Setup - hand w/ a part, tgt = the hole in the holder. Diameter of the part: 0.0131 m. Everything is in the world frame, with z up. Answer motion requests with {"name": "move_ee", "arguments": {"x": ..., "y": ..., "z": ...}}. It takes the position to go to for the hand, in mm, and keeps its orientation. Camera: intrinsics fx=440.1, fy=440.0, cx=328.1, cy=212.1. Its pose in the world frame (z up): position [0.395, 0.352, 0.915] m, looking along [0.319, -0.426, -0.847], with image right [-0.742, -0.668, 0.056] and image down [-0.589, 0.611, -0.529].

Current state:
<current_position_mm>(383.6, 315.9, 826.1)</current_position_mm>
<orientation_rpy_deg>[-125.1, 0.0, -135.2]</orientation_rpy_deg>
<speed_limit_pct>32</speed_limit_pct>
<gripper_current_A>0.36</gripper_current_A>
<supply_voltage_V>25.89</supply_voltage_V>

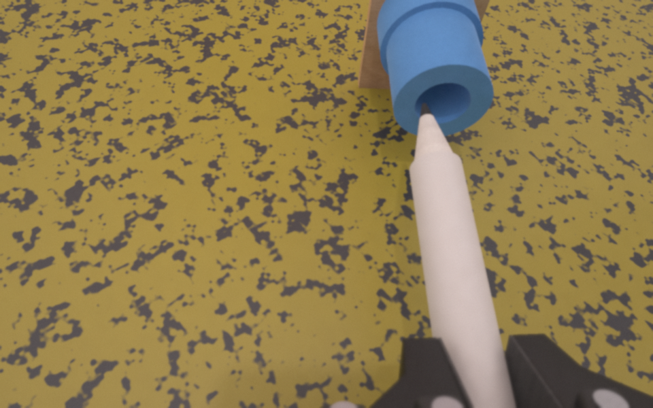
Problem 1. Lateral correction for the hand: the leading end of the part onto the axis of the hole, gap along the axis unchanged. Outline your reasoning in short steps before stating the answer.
Now at (383.6, 315.9, 826.1)
Move by (-4.8, -4.5, -2.8)
x: 383.6 - 4.8 = 378.8
y: 315.9 - 4.5 = 311.4
z: 826.1 - 2.8 = 823.3
So: {"name": "move_ee", "arguments": {"x": 378.8, "y": 311.4, "z": 823.3}}
